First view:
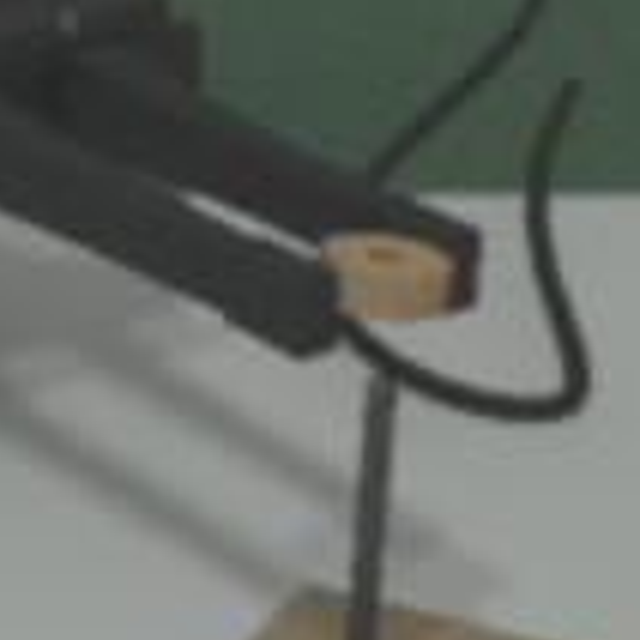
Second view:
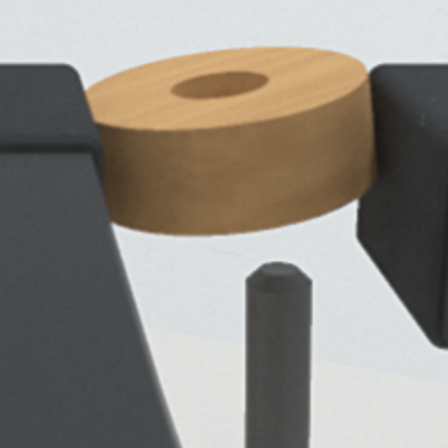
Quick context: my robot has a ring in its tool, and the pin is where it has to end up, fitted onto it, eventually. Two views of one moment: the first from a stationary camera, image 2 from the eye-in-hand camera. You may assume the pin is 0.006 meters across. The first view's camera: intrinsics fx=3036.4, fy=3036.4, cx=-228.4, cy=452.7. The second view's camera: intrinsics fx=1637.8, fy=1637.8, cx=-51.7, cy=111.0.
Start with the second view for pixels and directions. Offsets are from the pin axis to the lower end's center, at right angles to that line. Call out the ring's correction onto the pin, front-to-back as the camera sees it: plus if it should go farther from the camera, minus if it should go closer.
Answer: +10.1 mm
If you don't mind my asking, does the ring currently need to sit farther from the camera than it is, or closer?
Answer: farther
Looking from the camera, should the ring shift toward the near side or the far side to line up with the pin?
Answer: Far side
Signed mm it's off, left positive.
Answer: 4.1 mm
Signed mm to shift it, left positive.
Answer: -4.1 mm
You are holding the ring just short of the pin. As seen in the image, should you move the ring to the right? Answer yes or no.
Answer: Yes
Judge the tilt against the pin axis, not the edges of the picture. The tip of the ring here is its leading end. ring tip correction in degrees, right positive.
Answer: -6
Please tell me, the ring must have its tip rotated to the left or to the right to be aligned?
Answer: To the left.
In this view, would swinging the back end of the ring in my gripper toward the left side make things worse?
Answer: Yes
